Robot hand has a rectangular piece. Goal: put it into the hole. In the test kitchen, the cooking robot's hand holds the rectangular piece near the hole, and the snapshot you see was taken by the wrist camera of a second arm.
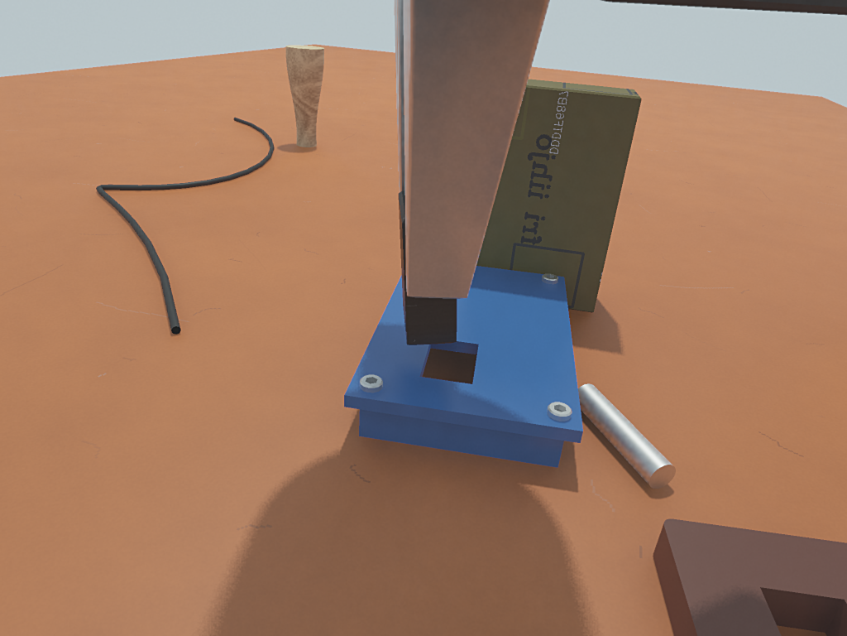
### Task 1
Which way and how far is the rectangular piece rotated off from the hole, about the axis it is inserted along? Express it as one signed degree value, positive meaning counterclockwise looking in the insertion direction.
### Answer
+13°
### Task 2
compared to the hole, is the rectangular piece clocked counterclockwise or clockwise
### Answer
counterclockwise
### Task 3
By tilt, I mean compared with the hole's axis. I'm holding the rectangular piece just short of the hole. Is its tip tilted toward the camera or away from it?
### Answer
Away from the camera.
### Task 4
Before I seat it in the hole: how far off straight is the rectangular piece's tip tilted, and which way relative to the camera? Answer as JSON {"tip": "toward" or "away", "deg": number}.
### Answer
{"tip": "away", "deg": 3}
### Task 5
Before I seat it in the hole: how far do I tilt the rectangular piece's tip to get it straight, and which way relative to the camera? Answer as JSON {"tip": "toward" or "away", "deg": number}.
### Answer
{"tip": "toward", "deg": 3}
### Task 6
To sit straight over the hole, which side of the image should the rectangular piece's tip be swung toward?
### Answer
Left
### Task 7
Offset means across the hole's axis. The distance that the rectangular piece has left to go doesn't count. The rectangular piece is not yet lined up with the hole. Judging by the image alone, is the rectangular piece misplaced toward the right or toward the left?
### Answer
Toward the left
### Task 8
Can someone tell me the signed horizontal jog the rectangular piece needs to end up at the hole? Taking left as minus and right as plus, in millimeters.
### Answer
+7 mm
